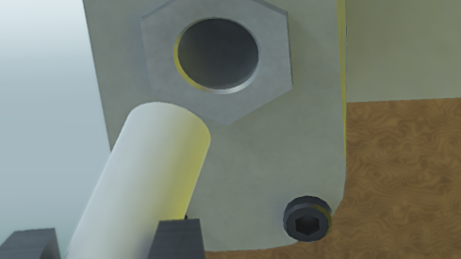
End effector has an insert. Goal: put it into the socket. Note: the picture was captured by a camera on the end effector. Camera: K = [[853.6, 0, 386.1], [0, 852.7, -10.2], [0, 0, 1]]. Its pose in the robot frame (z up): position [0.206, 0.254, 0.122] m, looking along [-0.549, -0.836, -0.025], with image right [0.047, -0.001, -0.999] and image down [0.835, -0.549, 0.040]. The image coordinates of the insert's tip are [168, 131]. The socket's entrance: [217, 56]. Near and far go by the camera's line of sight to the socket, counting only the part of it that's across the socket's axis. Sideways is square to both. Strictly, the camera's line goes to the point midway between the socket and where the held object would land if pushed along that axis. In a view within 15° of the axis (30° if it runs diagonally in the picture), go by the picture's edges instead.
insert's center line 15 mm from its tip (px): [122, 246]
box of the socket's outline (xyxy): [176, 20, 258, 91]
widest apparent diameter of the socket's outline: 82 px
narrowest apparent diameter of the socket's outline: 70 px
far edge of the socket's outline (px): [206, 89]
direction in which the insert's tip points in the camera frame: [0.11, -0.64, 0.76]
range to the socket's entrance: 10.8 cm
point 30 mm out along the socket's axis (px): [171, 211]
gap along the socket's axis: 11.5 mm
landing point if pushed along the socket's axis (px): [186, 80]
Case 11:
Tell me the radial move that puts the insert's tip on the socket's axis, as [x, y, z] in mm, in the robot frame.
[-1.8, 2.7, -4.2]
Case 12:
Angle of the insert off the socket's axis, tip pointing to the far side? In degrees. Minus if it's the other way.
-18
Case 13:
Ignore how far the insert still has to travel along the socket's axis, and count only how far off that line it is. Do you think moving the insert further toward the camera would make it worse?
No
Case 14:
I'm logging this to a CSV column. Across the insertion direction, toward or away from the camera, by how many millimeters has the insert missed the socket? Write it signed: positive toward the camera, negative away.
-4.6
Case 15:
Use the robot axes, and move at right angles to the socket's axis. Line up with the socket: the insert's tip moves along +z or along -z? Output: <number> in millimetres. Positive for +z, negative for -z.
-4.2
